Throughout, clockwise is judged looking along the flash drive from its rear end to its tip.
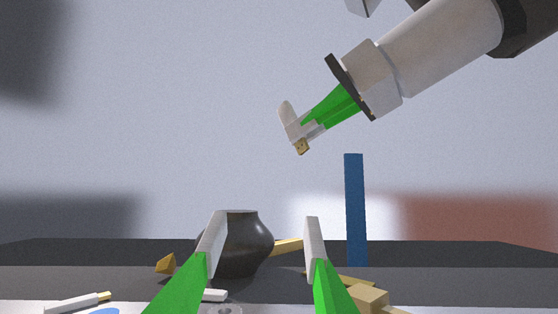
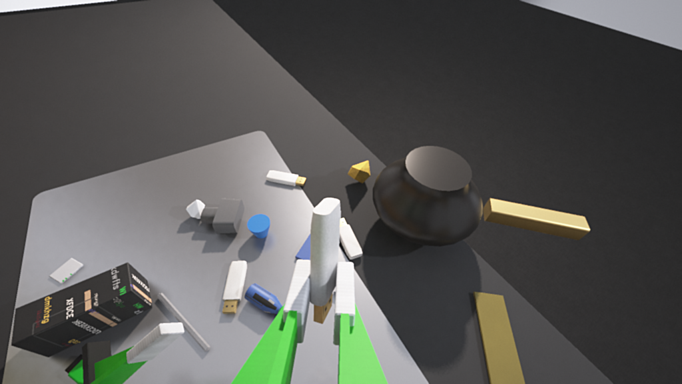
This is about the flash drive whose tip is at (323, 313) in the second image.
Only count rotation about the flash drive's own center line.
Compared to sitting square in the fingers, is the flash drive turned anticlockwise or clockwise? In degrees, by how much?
clockwise, 17°
